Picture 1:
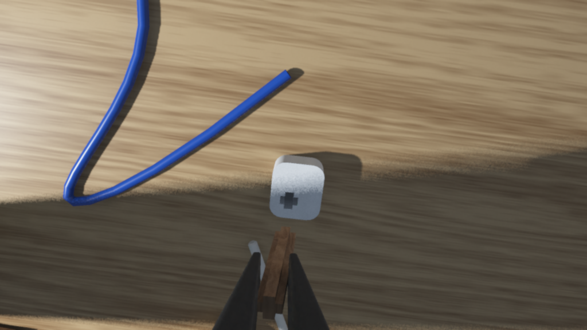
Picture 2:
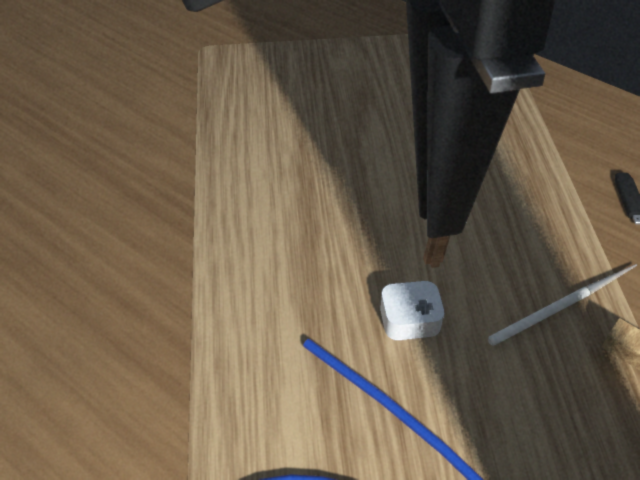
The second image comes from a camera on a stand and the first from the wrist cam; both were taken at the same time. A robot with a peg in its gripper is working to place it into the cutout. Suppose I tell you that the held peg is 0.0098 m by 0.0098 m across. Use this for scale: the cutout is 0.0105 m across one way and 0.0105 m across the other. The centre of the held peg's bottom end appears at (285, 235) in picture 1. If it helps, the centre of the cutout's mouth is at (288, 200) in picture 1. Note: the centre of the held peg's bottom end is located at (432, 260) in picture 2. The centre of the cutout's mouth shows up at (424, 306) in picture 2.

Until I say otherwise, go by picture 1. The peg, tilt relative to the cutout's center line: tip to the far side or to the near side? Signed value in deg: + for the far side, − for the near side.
-1.6
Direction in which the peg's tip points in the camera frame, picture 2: [-0.03, 0.60, 0.80]
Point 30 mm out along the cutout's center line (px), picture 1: (286, 223)
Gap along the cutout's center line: 44.2 mm
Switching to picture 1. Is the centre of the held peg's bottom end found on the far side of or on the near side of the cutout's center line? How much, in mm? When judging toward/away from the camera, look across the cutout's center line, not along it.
Near side, 0.1 mm
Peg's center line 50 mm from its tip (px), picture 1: (270, 302)
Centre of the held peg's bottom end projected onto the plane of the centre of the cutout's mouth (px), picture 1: (288, 200)
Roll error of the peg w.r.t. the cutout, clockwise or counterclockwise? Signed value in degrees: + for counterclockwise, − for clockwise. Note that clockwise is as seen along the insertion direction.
3.3
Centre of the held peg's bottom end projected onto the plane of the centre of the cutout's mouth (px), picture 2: (424, 306)
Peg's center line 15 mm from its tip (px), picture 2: (437, 243)
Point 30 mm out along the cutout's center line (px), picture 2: (430, 276)
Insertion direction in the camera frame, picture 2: [0.00, 0.65, 0.76]
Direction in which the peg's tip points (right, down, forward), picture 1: [0.09, -0.33, 0.94]
